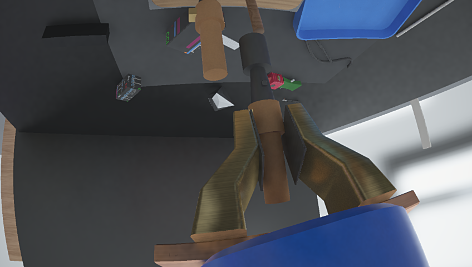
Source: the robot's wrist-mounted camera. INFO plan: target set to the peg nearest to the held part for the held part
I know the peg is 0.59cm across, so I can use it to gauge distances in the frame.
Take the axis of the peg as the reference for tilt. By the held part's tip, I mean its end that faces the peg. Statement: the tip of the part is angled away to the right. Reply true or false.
true
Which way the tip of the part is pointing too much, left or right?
It points too much to the right.
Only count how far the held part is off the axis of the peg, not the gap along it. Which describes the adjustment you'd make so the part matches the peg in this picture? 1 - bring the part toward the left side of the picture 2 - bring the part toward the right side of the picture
2
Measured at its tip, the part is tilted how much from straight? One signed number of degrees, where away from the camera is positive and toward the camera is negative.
-2°
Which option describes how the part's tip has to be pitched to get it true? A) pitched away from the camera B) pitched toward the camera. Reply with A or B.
A
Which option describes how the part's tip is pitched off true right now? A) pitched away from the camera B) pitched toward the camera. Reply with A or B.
B
